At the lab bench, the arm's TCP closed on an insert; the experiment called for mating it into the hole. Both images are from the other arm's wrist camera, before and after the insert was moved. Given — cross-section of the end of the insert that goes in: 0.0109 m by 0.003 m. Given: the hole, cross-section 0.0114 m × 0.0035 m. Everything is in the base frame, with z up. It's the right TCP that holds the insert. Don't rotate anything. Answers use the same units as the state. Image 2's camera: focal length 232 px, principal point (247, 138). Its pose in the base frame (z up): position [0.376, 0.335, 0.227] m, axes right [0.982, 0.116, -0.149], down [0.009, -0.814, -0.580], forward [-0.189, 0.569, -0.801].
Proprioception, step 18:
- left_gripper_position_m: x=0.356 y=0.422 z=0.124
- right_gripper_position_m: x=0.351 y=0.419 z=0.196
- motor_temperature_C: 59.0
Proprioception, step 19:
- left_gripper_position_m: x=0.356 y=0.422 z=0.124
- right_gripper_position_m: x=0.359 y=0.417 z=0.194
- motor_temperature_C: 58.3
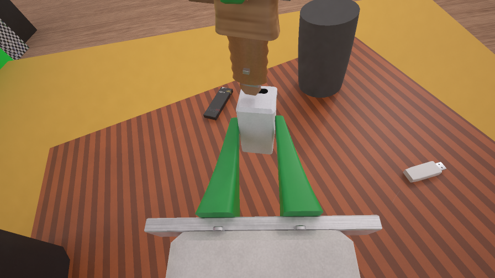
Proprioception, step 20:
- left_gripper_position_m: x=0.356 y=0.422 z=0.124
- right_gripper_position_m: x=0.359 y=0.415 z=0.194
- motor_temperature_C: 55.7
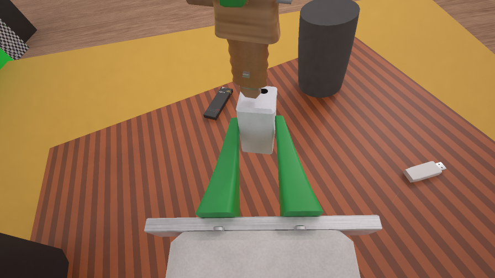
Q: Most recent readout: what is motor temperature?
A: 55.7 C
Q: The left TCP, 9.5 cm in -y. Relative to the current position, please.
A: x=0.000 y=-0.095 z=0.000
